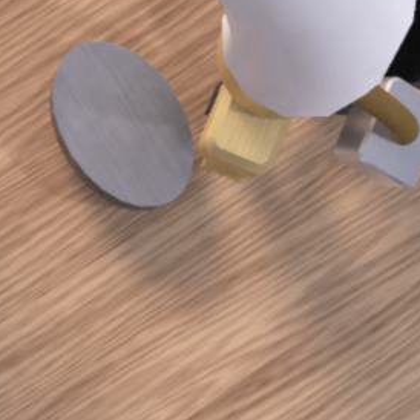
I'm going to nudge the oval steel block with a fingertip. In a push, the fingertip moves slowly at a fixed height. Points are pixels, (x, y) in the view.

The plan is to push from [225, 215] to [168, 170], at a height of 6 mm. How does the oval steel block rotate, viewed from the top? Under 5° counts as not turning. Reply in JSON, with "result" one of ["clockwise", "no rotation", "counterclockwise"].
{"result": "no rotation"}
